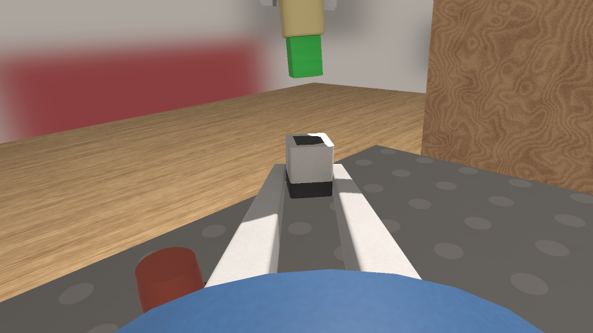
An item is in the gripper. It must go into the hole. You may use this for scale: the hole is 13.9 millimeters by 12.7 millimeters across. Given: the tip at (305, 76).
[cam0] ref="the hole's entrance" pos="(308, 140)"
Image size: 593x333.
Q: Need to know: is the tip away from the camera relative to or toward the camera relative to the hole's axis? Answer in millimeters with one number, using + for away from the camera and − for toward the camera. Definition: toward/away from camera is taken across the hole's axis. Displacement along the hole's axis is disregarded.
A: -1.6
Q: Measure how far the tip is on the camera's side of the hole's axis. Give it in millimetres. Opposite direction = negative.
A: 1.6
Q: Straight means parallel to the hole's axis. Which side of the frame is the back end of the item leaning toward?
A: Left
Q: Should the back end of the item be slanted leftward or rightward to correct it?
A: It should be slanted rightward.
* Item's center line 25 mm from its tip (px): (301, 10)
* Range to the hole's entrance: 15.8 cm
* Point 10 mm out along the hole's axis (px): (308, 118)
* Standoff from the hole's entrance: 28.4 mm
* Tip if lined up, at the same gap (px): (309, 75)
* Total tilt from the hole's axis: 6°
